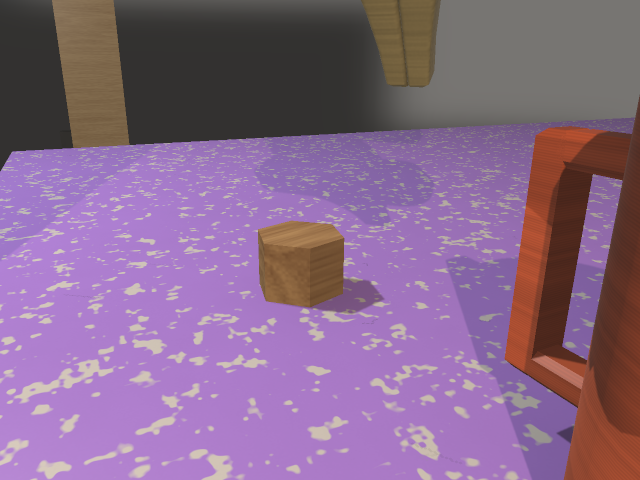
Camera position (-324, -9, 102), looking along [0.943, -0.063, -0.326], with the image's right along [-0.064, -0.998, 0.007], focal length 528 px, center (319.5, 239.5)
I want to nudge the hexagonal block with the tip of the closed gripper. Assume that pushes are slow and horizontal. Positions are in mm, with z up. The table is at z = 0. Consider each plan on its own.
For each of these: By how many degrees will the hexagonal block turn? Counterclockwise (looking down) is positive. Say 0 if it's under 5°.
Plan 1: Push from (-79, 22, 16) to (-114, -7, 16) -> 25
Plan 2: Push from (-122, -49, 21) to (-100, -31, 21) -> 16
